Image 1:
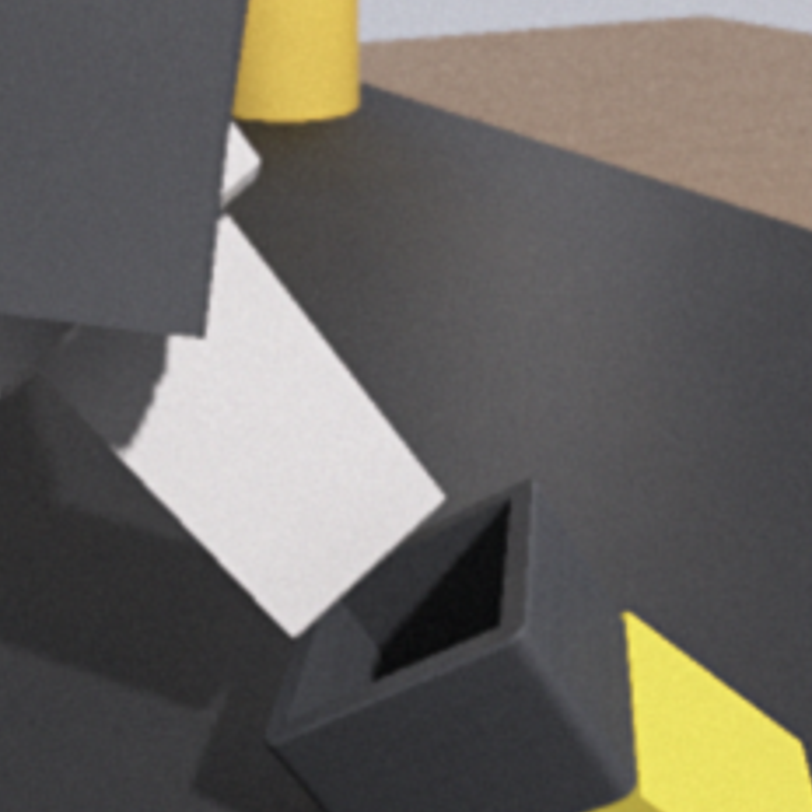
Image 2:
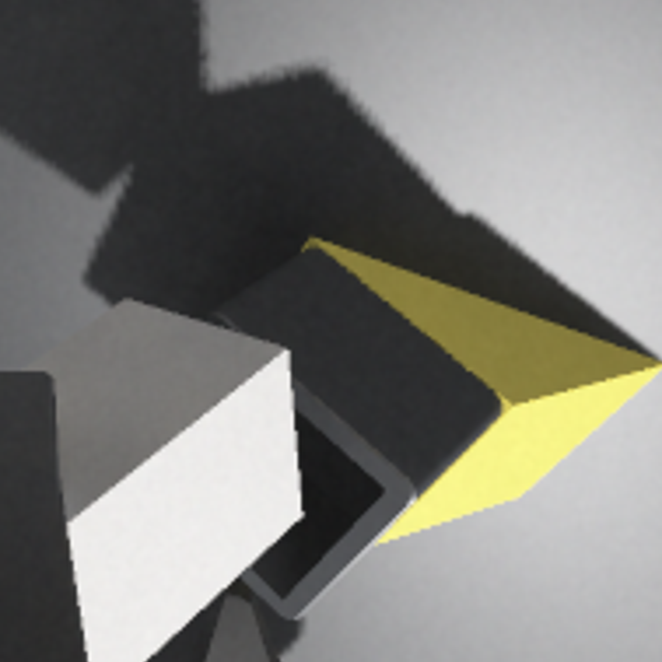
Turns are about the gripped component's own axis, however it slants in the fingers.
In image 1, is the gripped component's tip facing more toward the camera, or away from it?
away
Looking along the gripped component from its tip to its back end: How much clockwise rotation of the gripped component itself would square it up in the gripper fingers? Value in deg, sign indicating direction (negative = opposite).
-9
